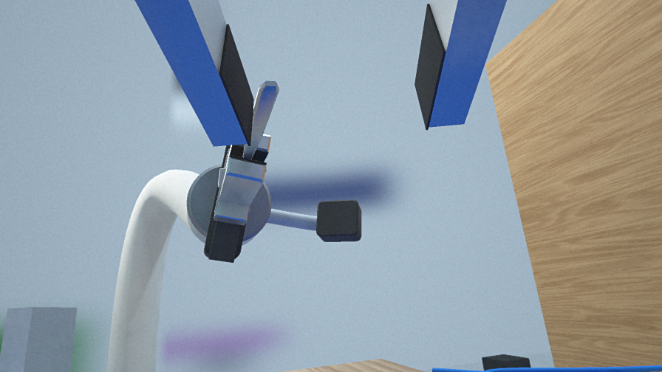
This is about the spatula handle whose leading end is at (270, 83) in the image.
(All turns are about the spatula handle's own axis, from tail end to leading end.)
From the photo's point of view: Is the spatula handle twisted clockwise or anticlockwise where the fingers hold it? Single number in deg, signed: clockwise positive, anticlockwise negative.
-14.8

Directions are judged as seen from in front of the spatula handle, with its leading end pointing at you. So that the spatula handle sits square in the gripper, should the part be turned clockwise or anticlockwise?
clockwise
